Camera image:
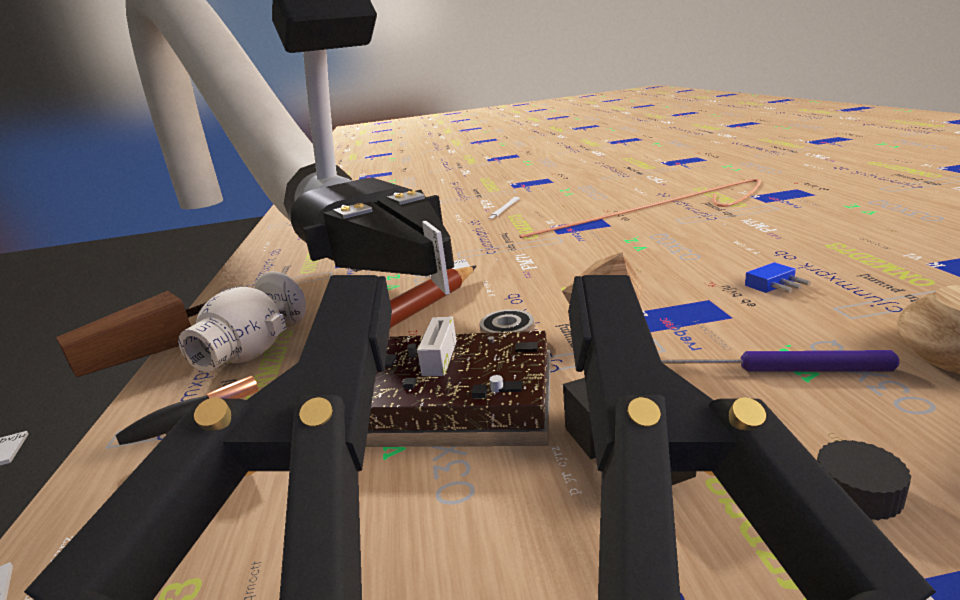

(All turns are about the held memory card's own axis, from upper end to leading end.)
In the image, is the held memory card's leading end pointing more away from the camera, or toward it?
away
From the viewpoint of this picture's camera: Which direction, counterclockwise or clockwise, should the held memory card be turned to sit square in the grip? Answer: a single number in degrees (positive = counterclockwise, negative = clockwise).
10.2
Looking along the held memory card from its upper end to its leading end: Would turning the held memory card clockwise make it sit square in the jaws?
no
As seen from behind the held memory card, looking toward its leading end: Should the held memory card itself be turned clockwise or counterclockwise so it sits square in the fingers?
counterclockwise
